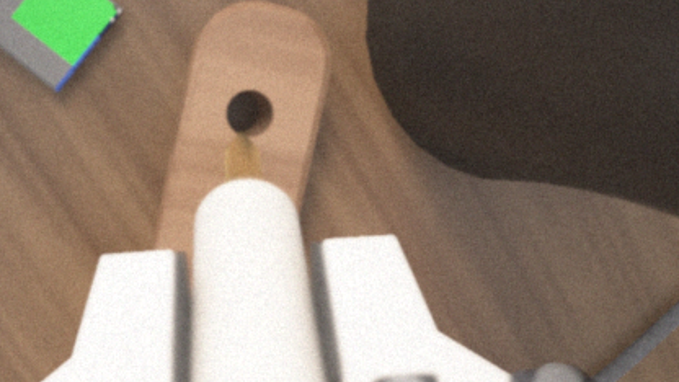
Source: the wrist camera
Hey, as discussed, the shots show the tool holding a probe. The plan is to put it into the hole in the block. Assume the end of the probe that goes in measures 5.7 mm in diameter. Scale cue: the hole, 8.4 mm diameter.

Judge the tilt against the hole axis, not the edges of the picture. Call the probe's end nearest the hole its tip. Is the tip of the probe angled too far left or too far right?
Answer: Too far right
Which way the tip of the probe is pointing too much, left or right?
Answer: It points too much to the right.
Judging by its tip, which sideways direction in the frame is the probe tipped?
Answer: Right
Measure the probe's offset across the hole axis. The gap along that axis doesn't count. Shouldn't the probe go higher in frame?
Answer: Yes
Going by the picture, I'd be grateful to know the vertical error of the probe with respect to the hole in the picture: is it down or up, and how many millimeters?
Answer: Down, 3 mm
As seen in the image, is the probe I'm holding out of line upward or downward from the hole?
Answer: downward
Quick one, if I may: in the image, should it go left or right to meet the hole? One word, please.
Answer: right
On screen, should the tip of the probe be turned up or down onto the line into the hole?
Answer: down
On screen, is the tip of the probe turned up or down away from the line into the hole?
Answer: up
